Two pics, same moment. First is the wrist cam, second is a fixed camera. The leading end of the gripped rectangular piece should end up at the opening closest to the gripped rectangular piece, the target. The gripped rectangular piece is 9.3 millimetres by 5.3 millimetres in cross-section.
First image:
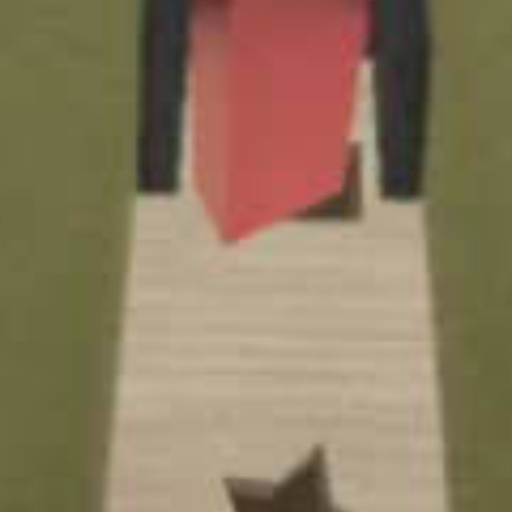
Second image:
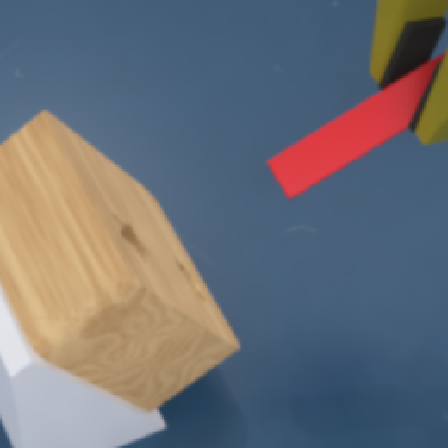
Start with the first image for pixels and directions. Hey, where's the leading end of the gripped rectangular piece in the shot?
(267, 186)
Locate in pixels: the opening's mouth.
(299, 177)
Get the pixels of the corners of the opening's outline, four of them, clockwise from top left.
(238, 136), (362, 139), (362, 219), (235, 216)
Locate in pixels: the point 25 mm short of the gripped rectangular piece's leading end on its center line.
(277, 38)
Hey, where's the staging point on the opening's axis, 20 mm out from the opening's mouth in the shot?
(308, 125)
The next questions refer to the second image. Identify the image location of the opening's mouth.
(190, 280)
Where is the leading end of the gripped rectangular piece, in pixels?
(278, 181)
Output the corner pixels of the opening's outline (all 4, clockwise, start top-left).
(174, 257), (187, 267), (207, 302), (194, 293)
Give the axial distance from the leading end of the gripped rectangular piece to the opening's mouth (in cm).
2.92 cm
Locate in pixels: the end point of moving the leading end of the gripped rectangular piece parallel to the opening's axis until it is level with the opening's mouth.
(172, 260)
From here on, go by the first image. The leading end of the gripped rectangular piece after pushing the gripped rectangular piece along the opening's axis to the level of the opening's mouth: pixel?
(260, 255)
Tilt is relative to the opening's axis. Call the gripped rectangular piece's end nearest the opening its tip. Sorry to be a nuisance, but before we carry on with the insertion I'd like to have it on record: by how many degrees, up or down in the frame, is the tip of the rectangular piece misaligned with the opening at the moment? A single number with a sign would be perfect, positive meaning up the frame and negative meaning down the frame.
-10°
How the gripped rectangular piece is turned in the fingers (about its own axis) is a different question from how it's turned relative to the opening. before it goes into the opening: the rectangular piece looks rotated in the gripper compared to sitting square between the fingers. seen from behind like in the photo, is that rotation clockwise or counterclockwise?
counterclockwise
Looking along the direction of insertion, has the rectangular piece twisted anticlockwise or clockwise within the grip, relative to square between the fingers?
anticlockwise
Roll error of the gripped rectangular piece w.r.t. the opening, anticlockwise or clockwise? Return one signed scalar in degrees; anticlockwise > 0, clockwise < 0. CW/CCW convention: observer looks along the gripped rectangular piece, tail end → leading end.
+28
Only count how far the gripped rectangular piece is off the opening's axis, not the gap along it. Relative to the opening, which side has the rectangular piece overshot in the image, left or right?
Left
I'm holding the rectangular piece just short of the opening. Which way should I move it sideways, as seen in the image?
Right.
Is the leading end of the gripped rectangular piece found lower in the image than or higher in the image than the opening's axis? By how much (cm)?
Lower, 0.63 cm
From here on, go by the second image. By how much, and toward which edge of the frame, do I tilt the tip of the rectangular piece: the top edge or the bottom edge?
5° toward the bottom edge
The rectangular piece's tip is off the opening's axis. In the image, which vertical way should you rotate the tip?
Down
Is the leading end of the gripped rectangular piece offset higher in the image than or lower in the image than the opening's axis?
Higher
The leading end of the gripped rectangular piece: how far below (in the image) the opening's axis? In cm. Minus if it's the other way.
-0.60
